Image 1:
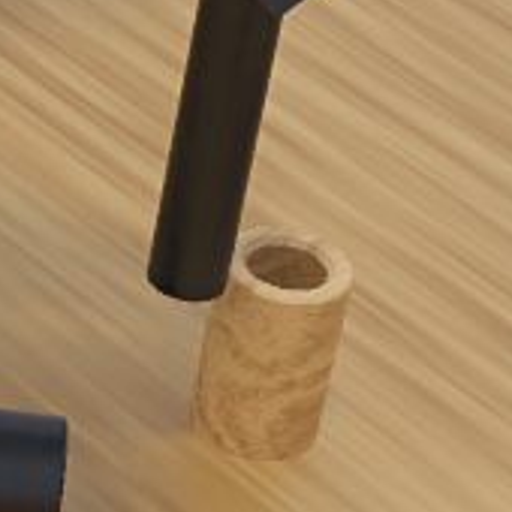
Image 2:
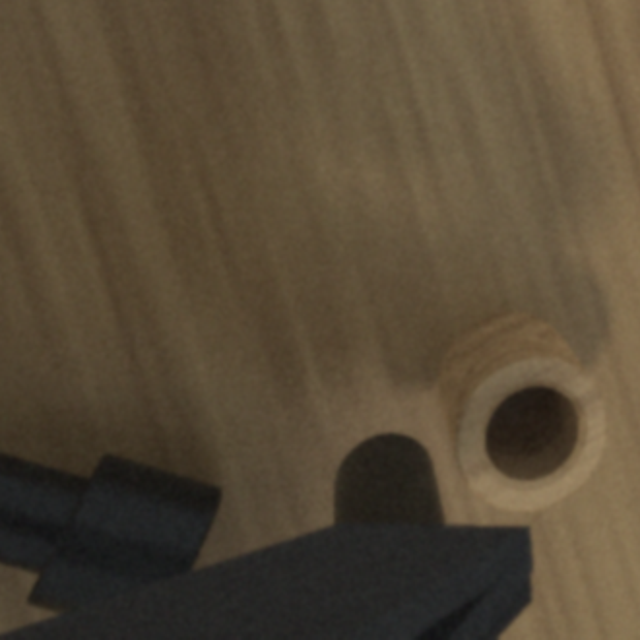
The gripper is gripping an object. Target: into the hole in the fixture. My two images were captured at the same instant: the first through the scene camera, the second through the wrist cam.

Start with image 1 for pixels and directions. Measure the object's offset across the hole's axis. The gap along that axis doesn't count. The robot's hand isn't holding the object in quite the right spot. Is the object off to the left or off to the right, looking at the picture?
It's off to the left.
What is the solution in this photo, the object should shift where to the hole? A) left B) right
B
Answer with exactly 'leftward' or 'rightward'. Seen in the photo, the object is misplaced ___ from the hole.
leftward
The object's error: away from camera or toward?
Toward the camera.
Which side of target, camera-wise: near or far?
Near.
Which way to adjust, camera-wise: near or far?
Far.
